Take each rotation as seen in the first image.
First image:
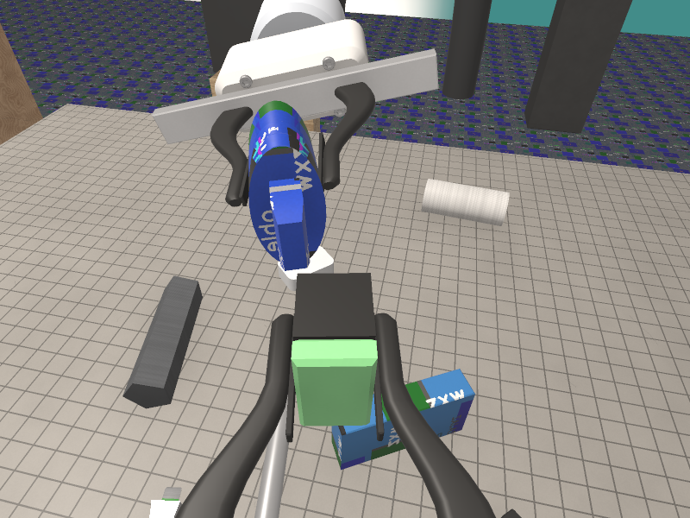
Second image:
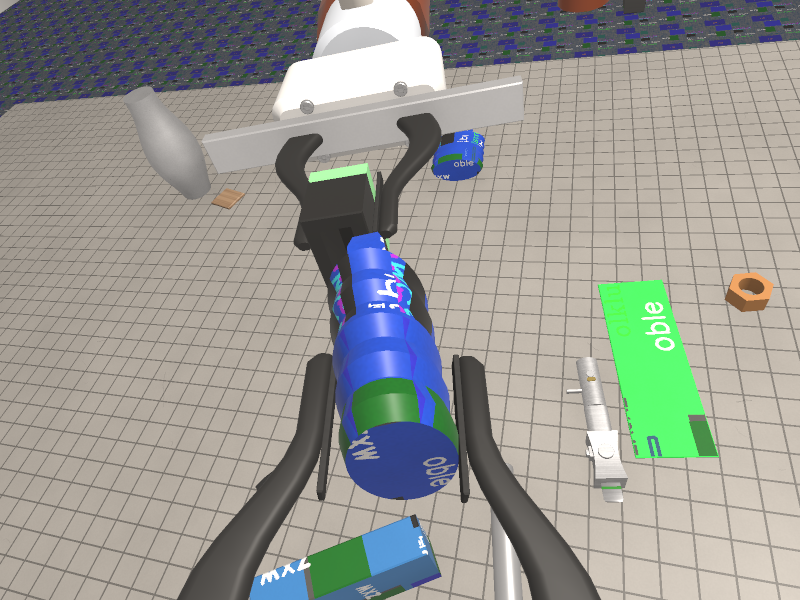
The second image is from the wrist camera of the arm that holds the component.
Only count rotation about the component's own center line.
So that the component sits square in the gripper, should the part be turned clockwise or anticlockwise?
Anticlockwise
